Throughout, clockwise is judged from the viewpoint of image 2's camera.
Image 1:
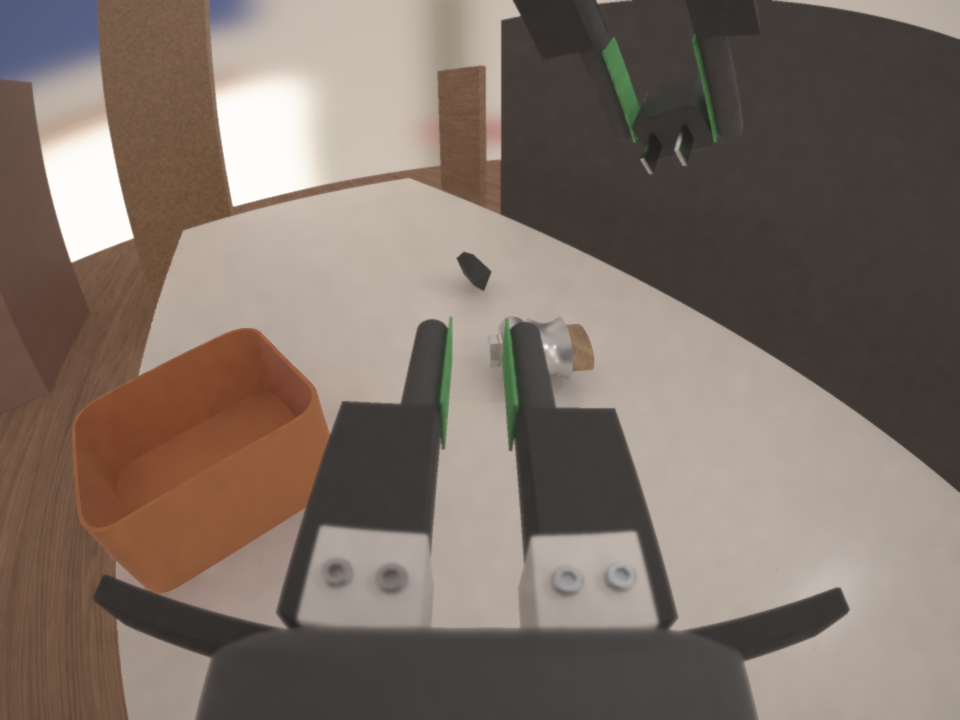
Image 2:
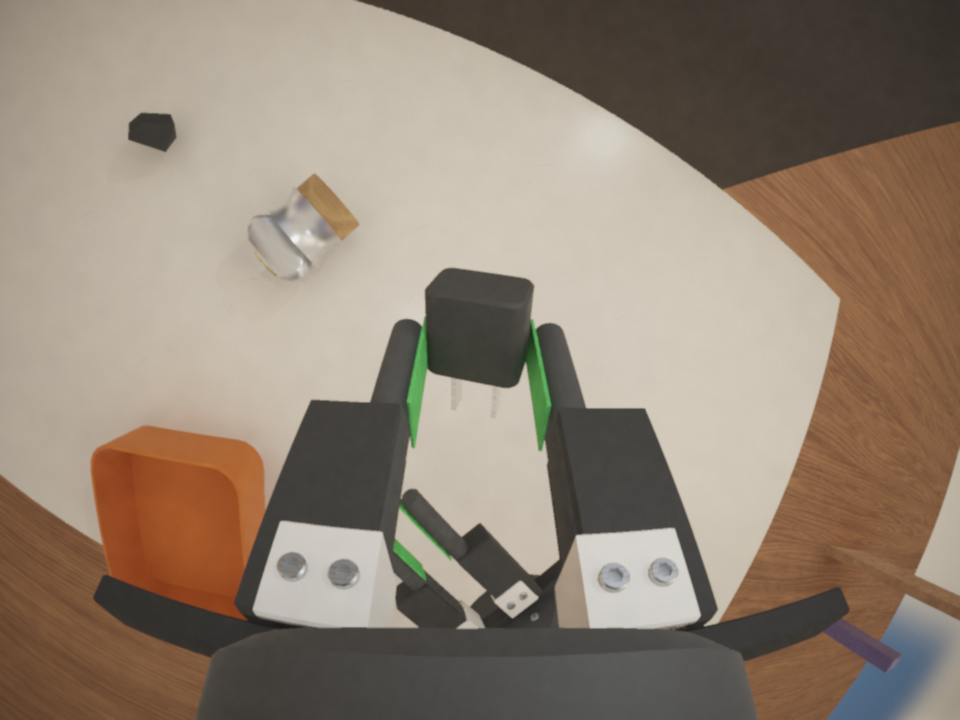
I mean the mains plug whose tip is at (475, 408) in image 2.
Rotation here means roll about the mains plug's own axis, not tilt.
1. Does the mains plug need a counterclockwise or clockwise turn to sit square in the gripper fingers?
counterclockwise
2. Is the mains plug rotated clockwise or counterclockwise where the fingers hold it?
clockwise
